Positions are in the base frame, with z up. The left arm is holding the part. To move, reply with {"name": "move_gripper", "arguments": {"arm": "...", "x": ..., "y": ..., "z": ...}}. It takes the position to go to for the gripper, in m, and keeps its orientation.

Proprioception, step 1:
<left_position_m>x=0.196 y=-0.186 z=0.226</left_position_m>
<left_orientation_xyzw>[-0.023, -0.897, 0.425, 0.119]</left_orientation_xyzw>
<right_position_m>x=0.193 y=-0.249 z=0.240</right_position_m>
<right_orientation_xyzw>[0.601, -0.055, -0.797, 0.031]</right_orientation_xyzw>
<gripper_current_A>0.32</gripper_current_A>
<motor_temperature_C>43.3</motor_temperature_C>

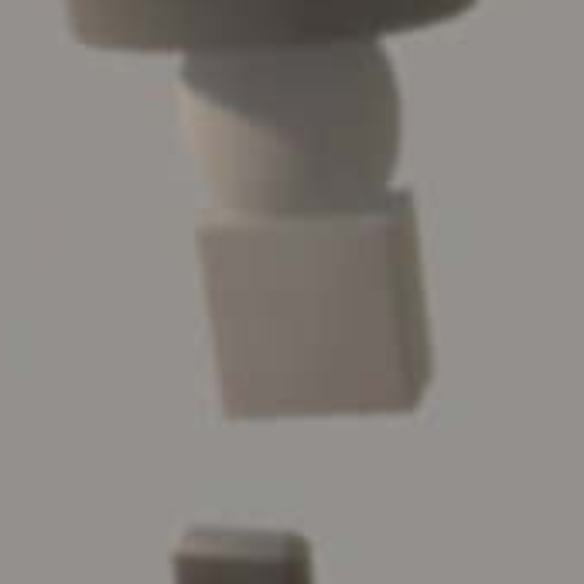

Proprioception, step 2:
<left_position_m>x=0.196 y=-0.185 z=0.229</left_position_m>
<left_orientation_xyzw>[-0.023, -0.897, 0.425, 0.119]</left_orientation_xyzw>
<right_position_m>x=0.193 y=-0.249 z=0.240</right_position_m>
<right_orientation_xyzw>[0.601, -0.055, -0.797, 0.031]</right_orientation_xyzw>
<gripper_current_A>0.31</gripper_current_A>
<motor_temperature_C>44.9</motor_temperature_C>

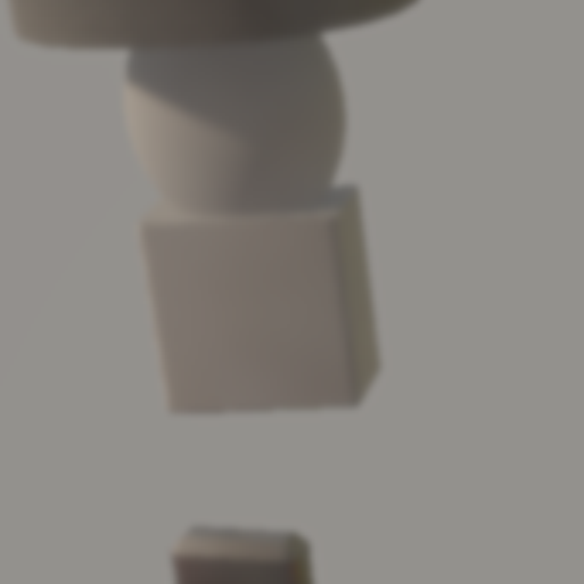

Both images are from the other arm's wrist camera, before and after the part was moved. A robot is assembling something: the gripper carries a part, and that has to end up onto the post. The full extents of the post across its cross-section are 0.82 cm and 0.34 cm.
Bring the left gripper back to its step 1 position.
{"name": "move_gripper", "arguments": {"arm": "left", "x": 0.196, "y": -0.186, "z": 0.226}}
